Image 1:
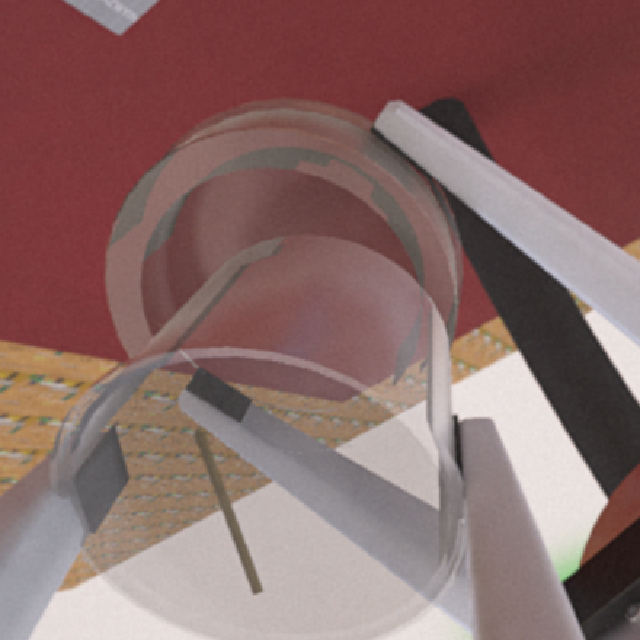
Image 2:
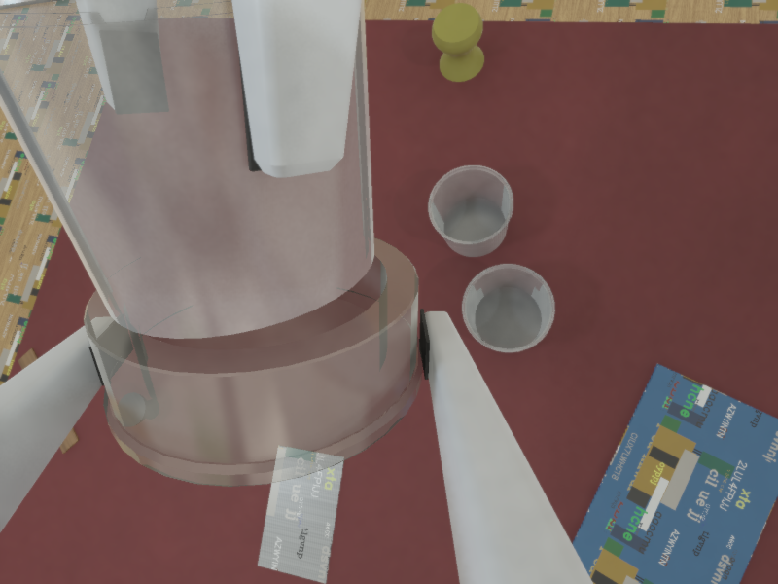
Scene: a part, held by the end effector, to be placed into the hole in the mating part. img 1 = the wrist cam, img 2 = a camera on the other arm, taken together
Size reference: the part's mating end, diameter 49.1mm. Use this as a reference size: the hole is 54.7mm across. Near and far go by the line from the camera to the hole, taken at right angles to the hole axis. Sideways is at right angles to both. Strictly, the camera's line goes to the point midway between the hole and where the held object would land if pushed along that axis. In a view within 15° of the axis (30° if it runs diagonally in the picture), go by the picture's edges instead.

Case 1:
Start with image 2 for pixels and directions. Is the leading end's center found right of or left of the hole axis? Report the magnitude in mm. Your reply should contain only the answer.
Left, 2.5 mm
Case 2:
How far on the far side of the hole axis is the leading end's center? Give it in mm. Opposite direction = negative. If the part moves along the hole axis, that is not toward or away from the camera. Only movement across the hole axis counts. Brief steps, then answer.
Image 2: leading end at (247,265), hole at (261,278)
Image 1: leading end at (321,356), hole at (282,309)
Let g be the gap along the axis, d the offset away from image 2's camera, and s the offset to the right in image 2
s ≈ -2.5 mm
In image 2 it looks 2.7 mm out along the axis: 0.9 g + 0.43 d + 0.01 s = 2.7
In image 1 it looks 10.3 mm across the axis (right is positive): -0.99 d - 0.1 s = 10.3
Solving: g = 7.9 mm, d = -10.2 mm
Answer: -10.2
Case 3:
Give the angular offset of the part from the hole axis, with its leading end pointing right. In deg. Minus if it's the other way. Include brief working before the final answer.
Leading end at (247,265)
30 mm back along its center line: (204,99)
If it were straight, that would be at (221,98)
The difference has a component of 17.3 px left
At about 6.44 px/mm, that's 17.3 / 6.44 = 2.7 mm
Its tail end leans asin(2.7 / 30) = 5° that way, so its leading end points right
Answer: 5
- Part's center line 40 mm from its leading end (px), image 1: (270,500)
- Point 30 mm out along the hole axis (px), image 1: (246,385)
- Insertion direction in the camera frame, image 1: [0.00, -0.49, 0.87]
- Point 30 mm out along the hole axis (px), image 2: (242,135)
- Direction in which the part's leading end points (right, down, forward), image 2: [0.10, 0.88, 0.47]
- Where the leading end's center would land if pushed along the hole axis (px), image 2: (252,301)
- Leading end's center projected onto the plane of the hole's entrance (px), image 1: (327,338)
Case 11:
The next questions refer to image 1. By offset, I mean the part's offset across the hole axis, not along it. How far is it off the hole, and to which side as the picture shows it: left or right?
10.2 mm to the right
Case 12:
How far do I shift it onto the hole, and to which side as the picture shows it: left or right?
10.2 mm to the left
